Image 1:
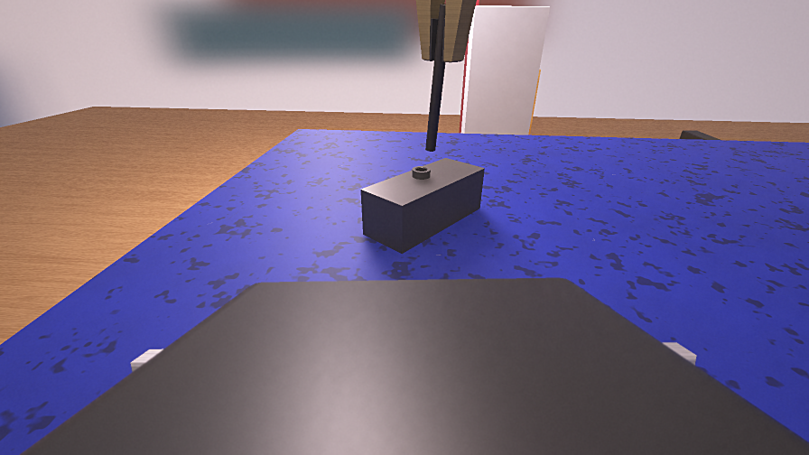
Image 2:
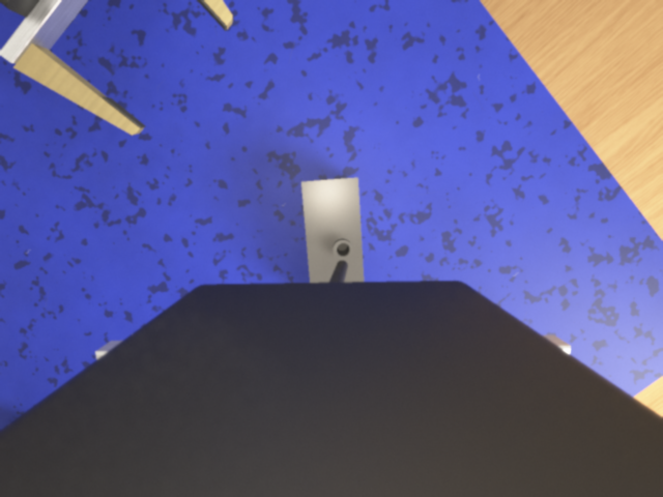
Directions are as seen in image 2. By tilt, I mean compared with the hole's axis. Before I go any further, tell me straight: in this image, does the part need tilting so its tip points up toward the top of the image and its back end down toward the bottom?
Yes

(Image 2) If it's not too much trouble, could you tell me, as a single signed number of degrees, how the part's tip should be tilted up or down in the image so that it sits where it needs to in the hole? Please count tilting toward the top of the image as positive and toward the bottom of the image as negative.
+2.0°

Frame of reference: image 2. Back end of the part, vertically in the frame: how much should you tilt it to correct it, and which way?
2.0°, down

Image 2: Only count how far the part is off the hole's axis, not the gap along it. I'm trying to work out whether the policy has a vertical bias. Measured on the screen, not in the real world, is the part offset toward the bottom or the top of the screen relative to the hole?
Bottom

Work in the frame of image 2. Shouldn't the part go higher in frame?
Yes

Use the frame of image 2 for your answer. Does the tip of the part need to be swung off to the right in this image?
No.
